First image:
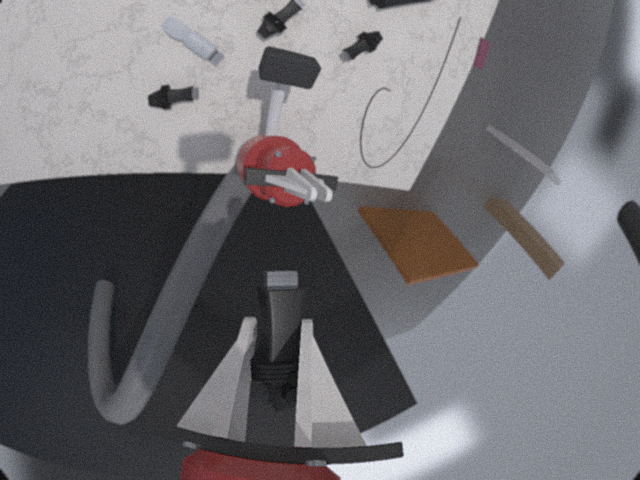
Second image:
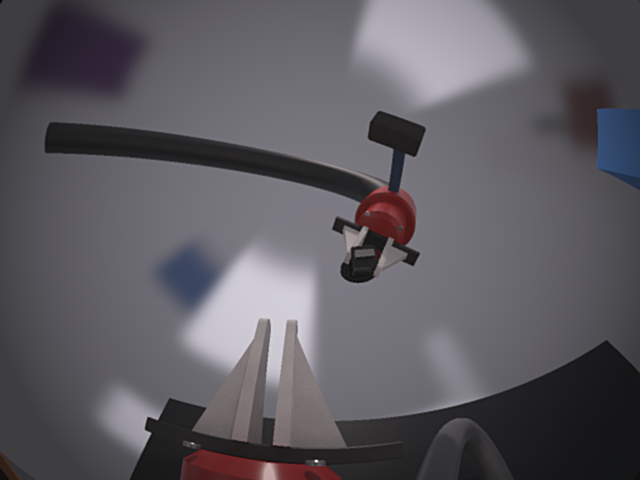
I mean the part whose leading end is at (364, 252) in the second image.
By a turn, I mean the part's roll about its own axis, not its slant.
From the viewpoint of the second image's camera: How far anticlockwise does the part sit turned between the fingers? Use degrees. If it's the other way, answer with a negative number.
31.0
